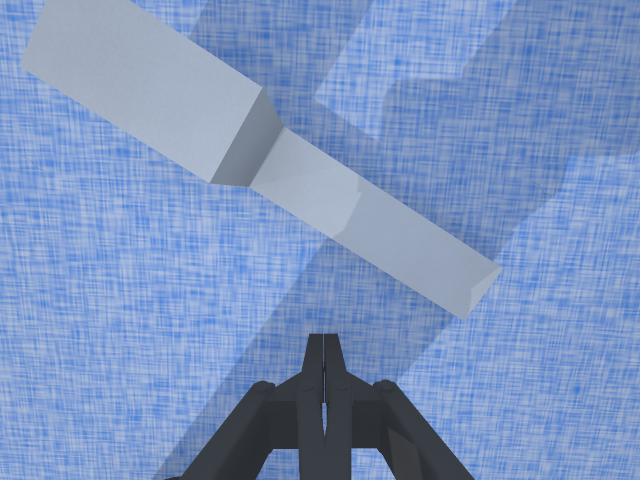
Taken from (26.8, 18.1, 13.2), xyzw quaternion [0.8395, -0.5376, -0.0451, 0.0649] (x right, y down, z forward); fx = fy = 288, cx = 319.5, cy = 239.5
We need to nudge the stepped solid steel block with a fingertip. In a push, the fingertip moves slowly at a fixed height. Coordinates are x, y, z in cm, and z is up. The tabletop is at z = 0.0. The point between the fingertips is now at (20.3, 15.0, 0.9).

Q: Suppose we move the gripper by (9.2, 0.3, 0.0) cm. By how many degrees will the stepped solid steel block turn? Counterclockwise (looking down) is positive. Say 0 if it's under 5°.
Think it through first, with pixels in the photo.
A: The push goes from (323, 352) to (410, 161).
In the photo, it goes mostly up.
The center of mass is at (254, 149). Projected to the push's height, it's at (261, 154).
The push's line passes right of the center of mass.
Pushing up, right of the center of mass, turns it counterclockwise.
Answer: 34
